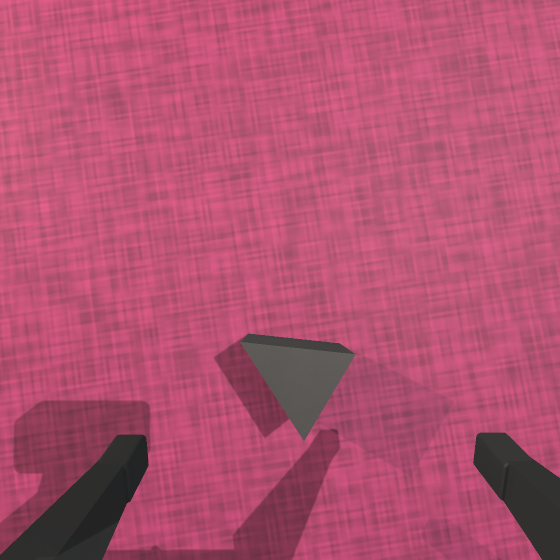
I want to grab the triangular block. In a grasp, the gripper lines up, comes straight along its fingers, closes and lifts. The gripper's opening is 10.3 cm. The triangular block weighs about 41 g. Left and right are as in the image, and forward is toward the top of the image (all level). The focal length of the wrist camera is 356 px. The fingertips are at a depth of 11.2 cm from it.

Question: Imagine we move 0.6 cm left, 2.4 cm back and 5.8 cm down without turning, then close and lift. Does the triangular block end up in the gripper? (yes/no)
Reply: no
